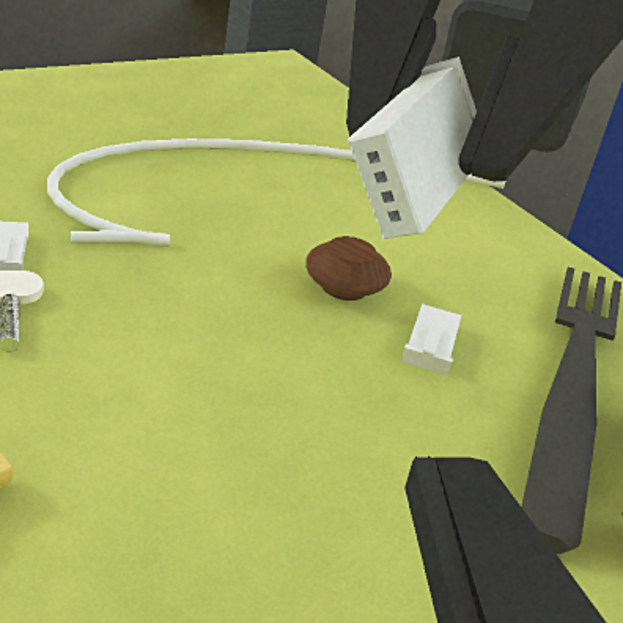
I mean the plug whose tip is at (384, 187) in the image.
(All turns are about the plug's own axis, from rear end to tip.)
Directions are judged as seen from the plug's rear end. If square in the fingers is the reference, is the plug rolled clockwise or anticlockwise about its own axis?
Clockwise

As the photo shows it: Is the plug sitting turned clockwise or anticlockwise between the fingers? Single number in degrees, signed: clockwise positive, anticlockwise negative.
-30.9
